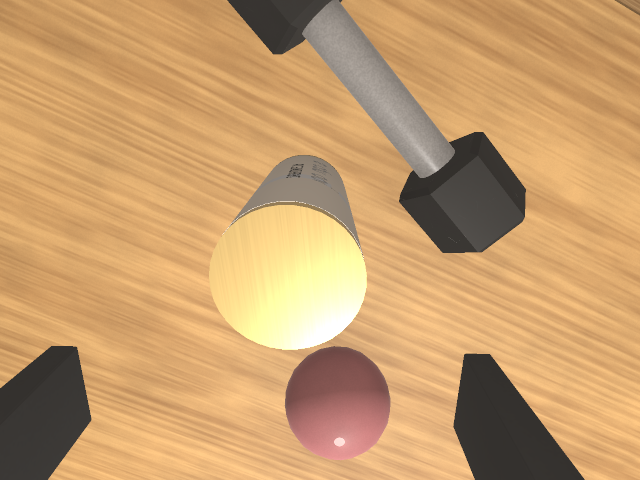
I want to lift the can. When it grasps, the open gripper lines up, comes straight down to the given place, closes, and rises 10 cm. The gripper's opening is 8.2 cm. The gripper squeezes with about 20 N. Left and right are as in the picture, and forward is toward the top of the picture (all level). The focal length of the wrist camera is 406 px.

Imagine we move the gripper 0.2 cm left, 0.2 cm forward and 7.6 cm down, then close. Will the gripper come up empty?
No

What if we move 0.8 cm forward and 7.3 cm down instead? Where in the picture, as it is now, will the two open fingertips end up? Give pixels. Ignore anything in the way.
(186, 242) and (400, 246)

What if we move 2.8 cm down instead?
(139, 320) and (427, 326)

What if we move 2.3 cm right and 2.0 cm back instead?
(198, 456) and (548, 462)

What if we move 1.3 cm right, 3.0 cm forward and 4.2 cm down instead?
(190, 206) and (469, 211)

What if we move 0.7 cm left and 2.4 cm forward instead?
(30, 286) and (437, 294)

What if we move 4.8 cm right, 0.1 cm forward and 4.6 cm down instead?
(310, 290) and (563, 295)

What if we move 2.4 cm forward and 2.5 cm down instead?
(121, 243) and (439, 249)
